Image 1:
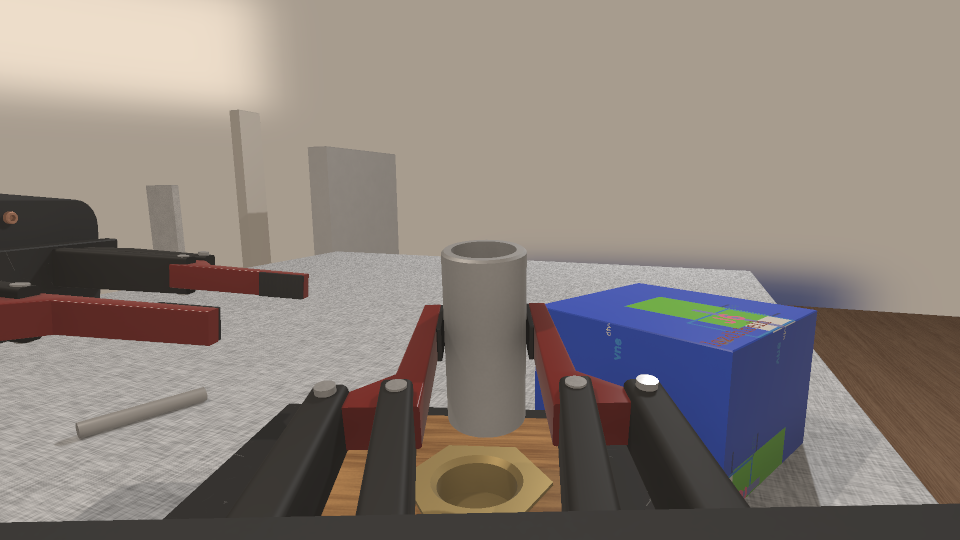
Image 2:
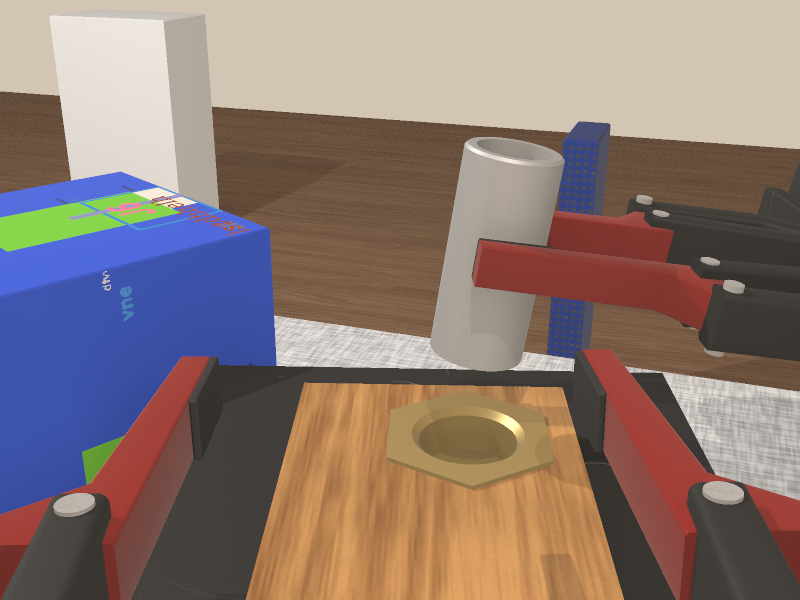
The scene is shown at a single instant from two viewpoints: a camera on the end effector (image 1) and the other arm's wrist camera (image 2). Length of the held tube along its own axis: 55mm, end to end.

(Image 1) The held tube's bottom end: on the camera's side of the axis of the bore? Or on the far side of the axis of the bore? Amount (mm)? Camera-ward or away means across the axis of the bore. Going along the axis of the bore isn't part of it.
1.7 mm to the camera's side

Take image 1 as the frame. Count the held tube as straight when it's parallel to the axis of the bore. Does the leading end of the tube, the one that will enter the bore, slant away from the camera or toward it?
away

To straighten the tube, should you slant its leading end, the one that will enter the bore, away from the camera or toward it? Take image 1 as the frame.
toward

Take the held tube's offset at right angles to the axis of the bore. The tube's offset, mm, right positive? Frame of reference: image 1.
3.4 mm

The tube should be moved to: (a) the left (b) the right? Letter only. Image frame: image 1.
a

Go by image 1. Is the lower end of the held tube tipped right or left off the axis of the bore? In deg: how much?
1° right

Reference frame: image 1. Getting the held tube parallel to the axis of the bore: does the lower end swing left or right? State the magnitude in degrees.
1° left

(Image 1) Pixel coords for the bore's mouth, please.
(476, 479)

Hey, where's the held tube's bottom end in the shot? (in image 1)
(486, 414)

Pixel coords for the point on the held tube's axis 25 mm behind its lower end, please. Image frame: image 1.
(485, 344)

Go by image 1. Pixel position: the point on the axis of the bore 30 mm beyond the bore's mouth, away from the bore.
(476, 394)

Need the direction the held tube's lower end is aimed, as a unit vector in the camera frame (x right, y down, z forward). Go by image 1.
[0.02, 0.95, 0.30]

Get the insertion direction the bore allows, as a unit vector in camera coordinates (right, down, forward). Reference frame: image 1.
[0.01, 0.99, 0.17]

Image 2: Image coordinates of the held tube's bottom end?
(475, 349)

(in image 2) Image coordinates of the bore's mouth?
(468, 433)

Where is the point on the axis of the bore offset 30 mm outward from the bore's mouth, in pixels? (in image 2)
(472, 334)

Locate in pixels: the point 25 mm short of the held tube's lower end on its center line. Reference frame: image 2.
(492, 263)

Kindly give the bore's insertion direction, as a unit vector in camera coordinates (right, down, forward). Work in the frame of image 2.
[-0.01, 0.92, 0.38]

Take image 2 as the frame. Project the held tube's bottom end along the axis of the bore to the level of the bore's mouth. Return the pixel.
(472, 427)

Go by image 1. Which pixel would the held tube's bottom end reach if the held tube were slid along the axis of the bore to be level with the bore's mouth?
(487, 482)

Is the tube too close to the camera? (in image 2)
No.

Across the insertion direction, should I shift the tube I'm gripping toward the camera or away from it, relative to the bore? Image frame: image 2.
I should shift it toward the camera.

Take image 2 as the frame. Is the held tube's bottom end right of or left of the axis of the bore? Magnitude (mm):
1.1 mm right
